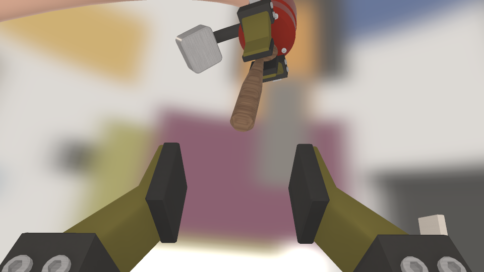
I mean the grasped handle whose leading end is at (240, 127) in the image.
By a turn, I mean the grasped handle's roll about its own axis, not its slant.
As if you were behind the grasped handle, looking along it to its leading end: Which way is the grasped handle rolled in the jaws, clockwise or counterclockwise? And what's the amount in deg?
26 degrees counterclockwise

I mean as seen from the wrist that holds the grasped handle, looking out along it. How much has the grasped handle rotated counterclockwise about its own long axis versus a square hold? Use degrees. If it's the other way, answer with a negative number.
26

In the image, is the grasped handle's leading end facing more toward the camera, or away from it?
Toward

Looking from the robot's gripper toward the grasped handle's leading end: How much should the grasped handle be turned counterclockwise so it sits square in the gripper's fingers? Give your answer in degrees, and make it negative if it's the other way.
-26

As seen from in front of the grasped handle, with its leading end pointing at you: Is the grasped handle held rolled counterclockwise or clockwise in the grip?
Clockwise
